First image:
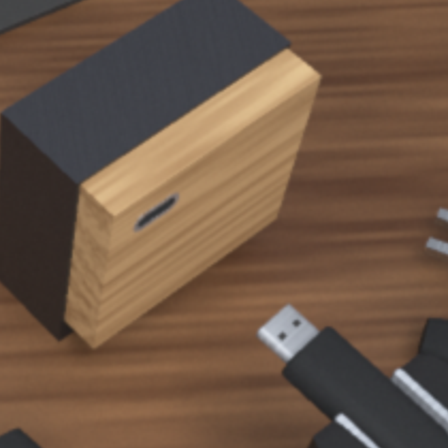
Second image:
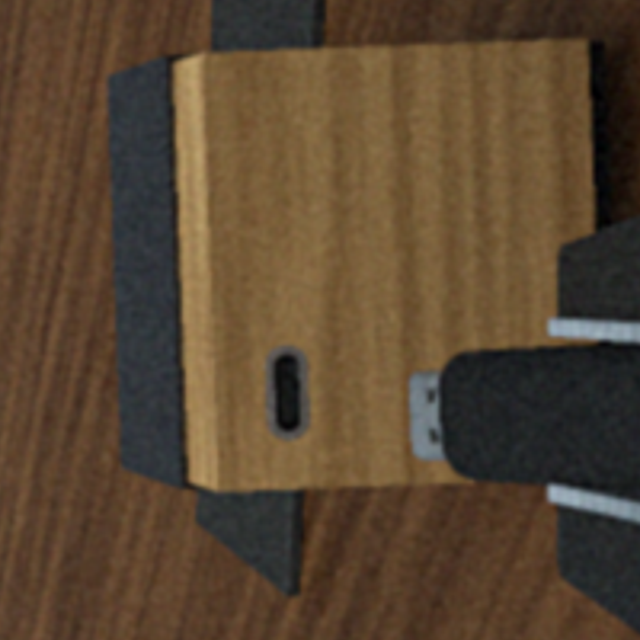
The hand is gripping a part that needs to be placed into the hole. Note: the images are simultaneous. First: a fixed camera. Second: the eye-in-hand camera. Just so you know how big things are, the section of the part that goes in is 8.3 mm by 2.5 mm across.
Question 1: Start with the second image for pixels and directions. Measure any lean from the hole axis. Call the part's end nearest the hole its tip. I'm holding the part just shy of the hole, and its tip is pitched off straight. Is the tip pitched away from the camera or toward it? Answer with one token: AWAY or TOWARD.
TOWARD
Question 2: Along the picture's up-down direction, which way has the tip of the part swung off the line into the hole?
Downward
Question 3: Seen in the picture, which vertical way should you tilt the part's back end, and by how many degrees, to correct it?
Down, 6.2°
